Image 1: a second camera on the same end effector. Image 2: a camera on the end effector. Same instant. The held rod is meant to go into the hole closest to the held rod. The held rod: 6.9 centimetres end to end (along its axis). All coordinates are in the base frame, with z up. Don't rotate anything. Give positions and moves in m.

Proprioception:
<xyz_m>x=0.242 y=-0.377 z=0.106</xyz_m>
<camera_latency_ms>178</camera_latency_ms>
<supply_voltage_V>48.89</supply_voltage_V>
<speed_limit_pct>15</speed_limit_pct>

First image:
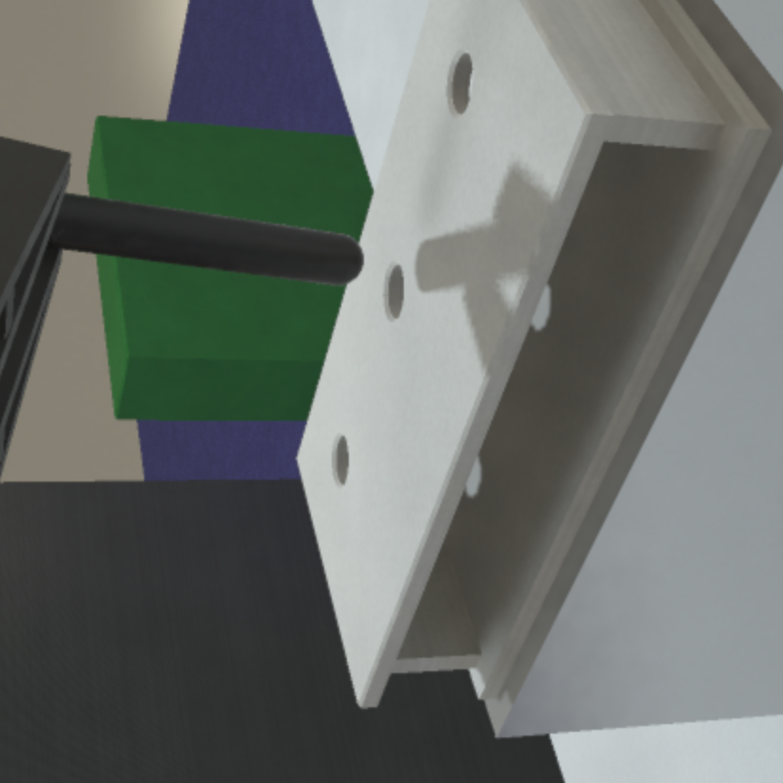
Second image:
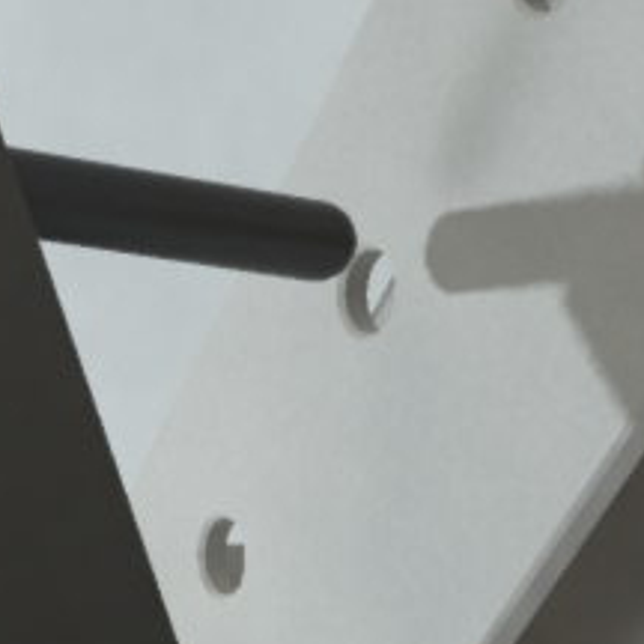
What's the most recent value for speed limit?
15%
